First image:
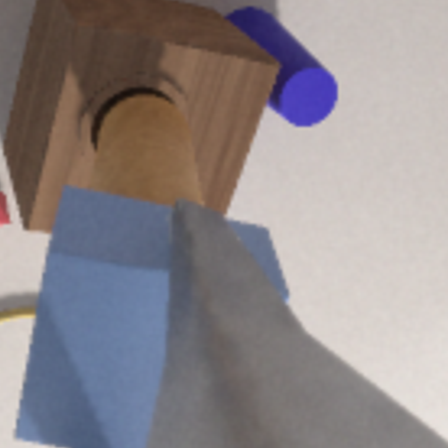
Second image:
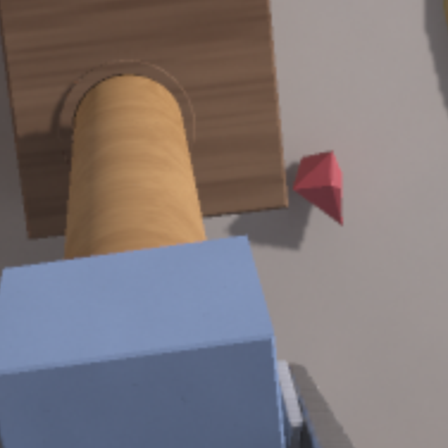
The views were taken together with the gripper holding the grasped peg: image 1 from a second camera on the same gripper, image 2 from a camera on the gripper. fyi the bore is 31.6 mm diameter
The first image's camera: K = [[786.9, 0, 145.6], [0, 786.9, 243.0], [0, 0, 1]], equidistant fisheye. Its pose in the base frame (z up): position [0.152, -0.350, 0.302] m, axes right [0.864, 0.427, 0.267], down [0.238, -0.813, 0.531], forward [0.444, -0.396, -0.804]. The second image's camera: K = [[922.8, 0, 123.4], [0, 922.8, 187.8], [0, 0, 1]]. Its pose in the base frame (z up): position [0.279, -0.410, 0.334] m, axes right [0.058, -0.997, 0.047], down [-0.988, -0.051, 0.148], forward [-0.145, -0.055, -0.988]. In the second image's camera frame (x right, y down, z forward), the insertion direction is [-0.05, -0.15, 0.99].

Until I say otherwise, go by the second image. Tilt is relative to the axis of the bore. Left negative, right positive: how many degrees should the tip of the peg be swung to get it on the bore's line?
-2°

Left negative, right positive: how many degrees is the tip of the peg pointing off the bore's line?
2°

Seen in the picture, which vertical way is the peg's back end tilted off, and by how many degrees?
Down, 17°
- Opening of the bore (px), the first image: (136, 130)
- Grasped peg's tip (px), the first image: (144, 139)
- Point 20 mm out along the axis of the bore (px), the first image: (153, 156)
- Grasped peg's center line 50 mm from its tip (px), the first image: (144, 195)
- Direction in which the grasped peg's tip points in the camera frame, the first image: [0.00, -0.43, 0.90]
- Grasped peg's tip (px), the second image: (128, 126)
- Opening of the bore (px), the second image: (127, 129)
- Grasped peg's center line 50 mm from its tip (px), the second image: (133, 208)
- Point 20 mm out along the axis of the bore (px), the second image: (130, 135)
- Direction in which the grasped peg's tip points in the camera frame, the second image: [-0.02, -0.44, 0.90]
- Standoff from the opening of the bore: 6.4 mm
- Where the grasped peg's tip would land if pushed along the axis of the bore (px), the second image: (127, 124)
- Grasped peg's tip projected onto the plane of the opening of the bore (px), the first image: (139, 131)
